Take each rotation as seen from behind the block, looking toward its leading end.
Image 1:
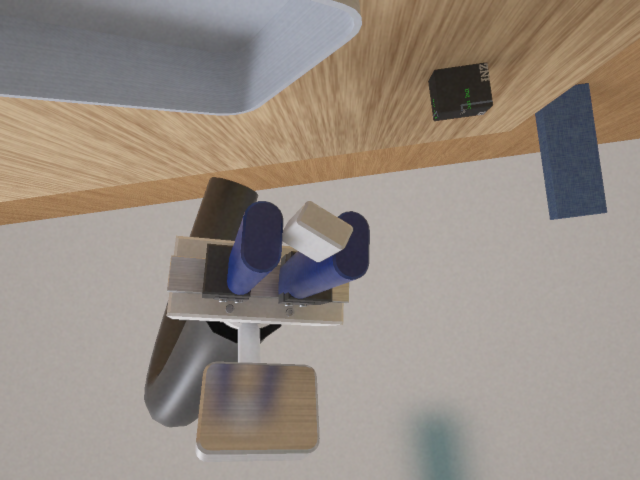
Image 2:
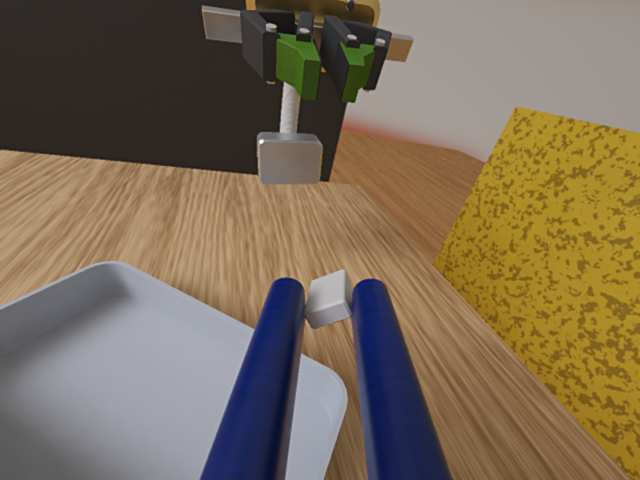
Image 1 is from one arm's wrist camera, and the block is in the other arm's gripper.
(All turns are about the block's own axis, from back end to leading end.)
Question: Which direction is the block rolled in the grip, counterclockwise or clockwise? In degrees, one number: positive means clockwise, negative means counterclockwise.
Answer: -25

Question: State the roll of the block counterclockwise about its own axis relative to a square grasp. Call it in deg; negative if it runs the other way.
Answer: +25
